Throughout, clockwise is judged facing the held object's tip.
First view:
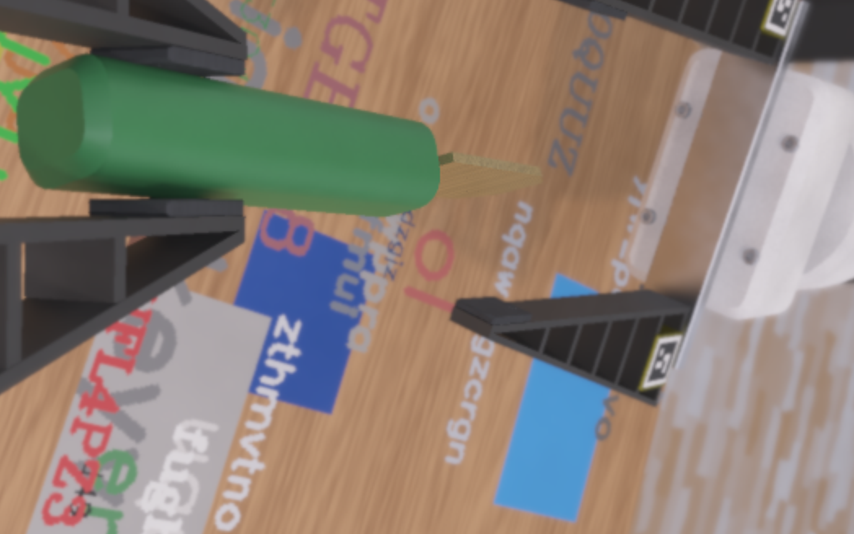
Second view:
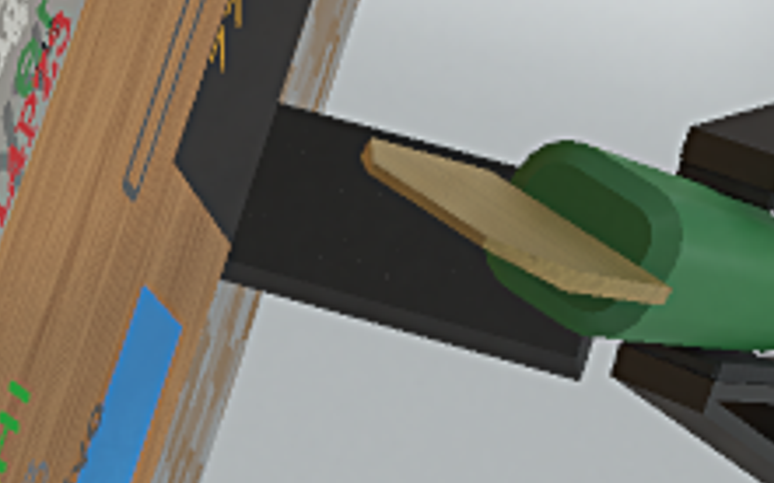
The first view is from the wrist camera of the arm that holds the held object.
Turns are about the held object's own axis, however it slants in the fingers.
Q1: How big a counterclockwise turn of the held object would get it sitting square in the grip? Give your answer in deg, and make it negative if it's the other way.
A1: 13.2
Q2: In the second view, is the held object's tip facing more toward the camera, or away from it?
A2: Toward
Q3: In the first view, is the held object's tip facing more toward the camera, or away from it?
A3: Away
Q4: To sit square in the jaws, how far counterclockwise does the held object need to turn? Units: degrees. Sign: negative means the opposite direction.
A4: 13.2
